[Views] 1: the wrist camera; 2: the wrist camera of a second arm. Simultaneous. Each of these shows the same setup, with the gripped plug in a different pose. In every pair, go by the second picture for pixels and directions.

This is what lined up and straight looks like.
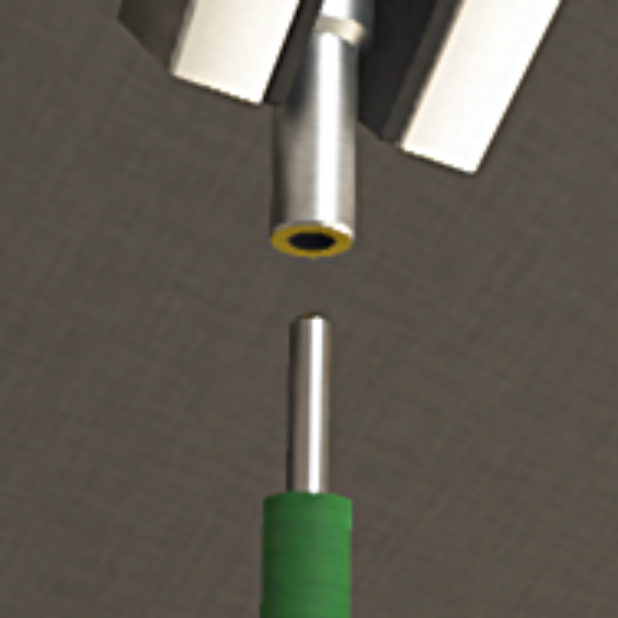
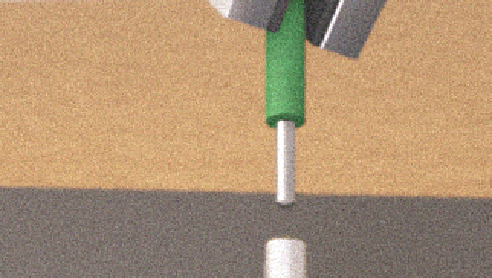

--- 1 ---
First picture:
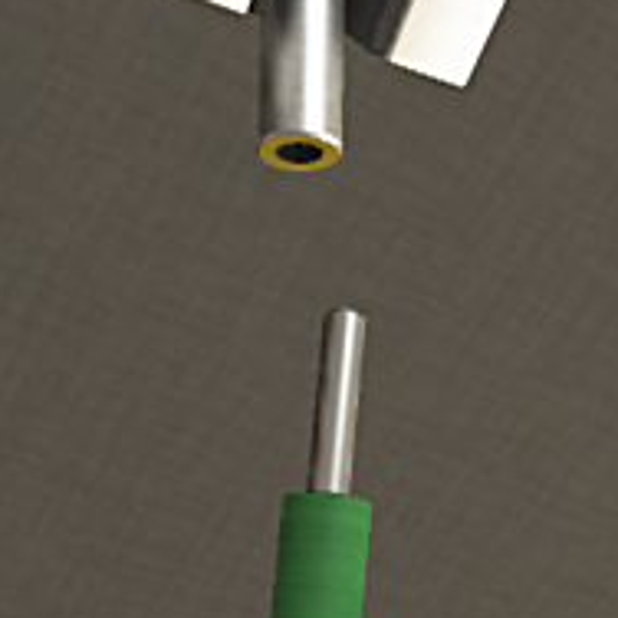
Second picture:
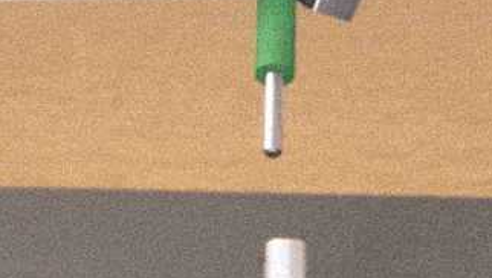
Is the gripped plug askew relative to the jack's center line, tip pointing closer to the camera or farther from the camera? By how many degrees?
closer, 7°

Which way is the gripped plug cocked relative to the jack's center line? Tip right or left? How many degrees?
left, 1°

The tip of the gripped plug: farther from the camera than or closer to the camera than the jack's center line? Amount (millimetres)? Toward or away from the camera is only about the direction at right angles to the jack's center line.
closer, 4.6 mm

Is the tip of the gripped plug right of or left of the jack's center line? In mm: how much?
left, 2.6 mm

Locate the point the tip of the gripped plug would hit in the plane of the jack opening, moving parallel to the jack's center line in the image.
(272, 236)

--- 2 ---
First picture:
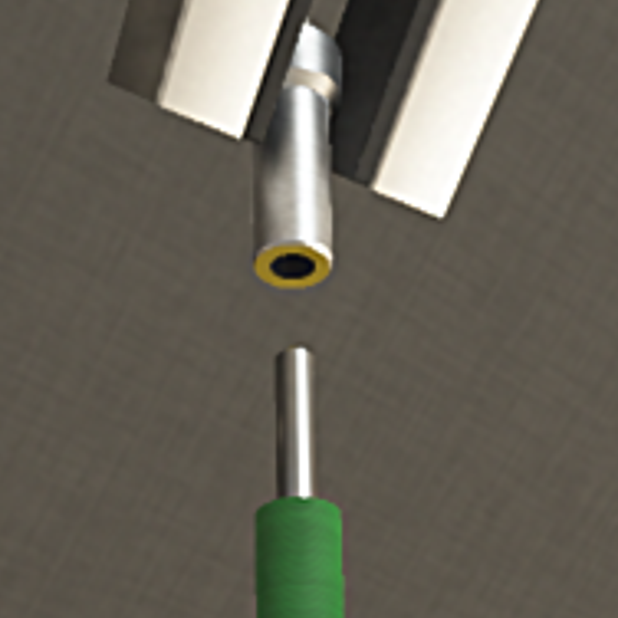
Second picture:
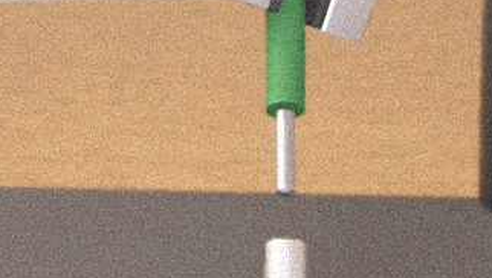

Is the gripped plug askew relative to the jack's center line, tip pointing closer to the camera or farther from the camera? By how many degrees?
0°

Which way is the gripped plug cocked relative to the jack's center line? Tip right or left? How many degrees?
0°

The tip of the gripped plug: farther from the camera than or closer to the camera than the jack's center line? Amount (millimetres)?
0.0 mm

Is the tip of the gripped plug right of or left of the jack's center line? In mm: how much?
0.0 mm

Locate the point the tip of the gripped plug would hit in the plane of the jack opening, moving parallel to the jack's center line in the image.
(285, 243)

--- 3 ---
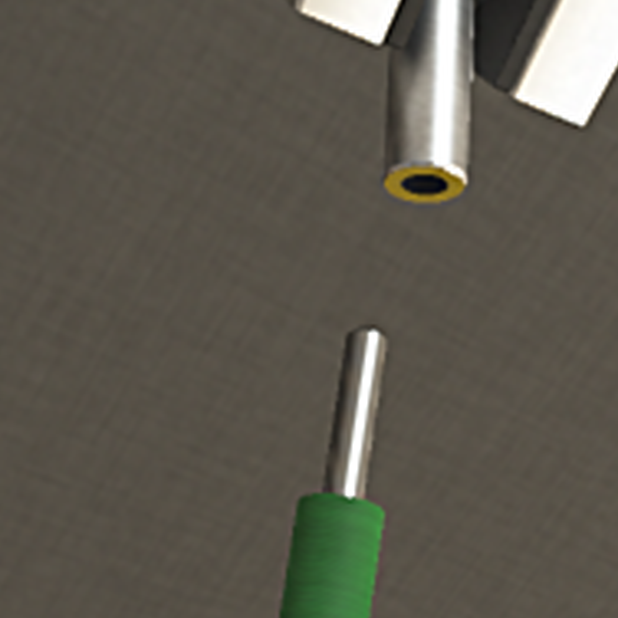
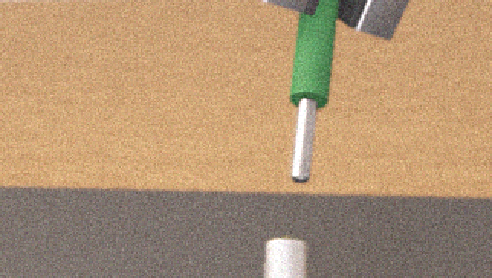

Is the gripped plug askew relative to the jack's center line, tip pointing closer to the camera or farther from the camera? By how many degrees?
closer, 1°

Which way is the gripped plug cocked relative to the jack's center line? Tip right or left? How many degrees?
left, 6°

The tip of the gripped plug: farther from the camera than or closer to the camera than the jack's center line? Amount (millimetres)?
farther, 4.4 mm

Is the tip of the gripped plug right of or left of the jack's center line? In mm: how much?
right, 2.9 mm

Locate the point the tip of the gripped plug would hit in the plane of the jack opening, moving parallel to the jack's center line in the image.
(300, 249)

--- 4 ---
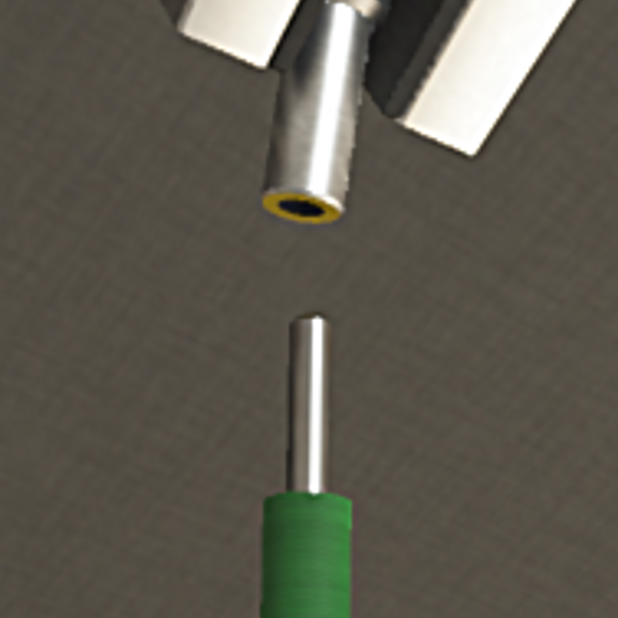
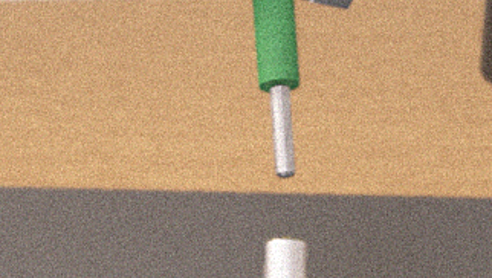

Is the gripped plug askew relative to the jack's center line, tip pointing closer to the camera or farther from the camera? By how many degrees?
farther, 8°

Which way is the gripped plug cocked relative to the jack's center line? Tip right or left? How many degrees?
right, 4°

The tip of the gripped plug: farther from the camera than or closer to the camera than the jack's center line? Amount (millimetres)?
closer, 5.1 mm

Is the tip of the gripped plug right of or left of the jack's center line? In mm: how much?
right, 0.1 mm

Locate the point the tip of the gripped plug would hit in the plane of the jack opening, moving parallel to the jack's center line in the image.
(286, 236)
